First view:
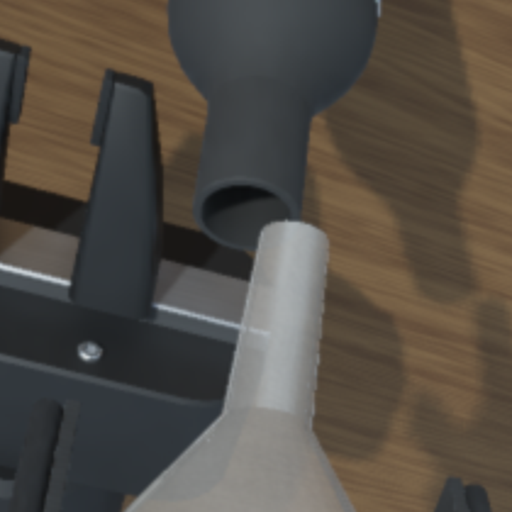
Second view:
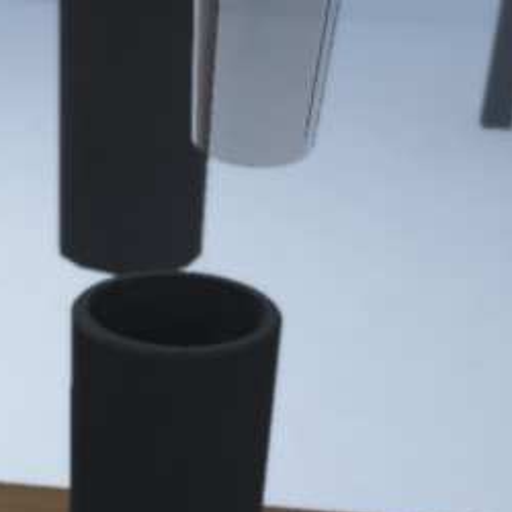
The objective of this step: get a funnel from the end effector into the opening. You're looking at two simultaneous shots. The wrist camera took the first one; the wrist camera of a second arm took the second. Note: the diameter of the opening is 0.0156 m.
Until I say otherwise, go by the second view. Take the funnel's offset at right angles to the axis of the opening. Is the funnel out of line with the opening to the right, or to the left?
right
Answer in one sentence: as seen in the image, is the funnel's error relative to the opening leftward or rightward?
Its error is rightward.
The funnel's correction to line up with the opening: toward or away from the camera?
Toward
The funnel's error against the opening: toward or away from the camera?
Away
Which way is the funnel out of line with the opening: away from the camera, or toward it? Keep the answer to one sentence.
It is out of line away from the camera.
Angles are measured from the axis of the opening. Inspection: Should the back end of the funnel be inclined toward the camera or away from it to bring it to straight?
The back end should be inclined 10.4° away from the camera.
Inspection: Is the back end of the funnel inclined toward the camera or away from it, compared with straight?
The back end is inclined 10.4° toward the camera.
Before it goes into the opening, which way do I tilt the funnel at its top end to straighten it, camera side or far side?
Far side
